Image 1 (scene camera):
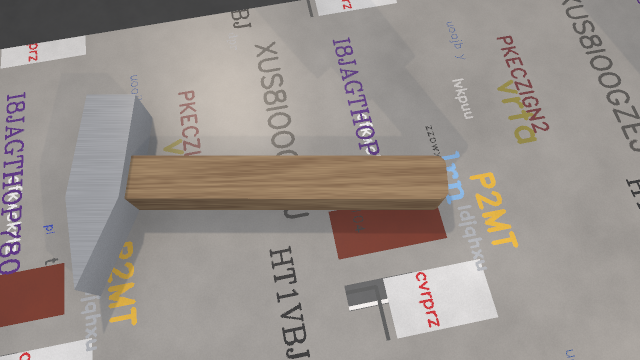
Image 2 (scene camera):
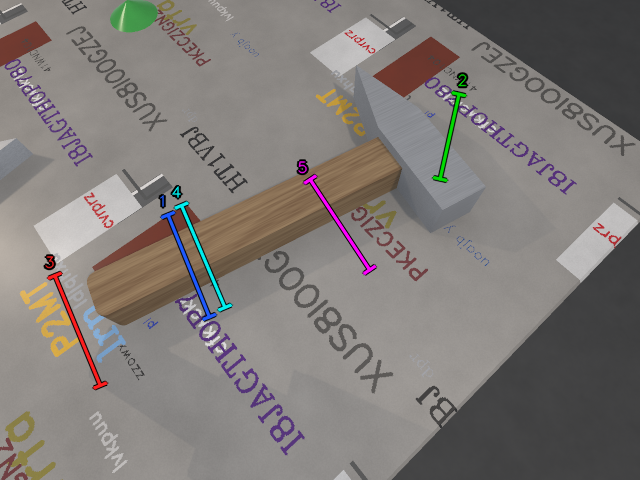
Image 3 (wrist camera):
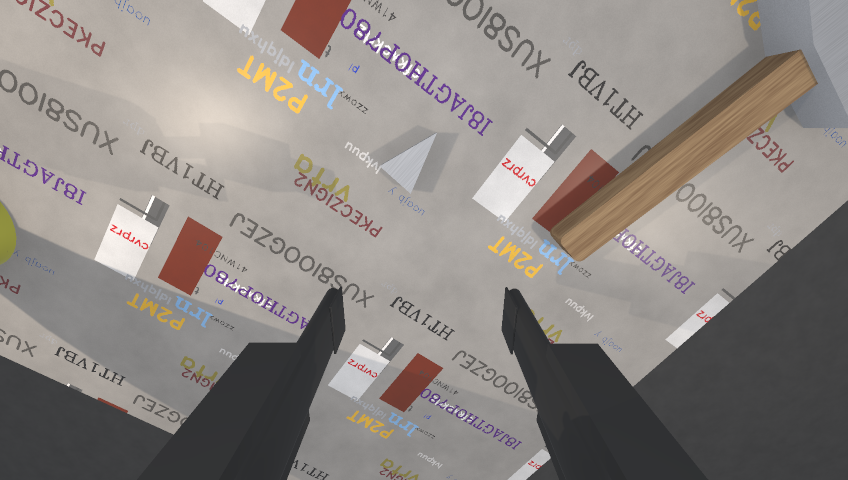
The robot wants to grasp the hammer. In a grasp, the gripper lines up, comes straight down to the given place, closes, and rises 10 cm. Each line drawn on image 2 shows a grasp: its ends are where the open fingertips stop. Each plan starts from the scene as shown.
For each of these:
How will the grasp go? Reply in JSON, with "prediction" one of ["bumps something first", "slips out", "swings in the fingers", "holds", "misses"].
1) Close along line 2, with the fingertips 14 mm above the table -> {"prediction": "bumps something first"}
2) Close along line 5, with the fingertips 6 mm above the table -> {"prediction": "swings in the fingers"}
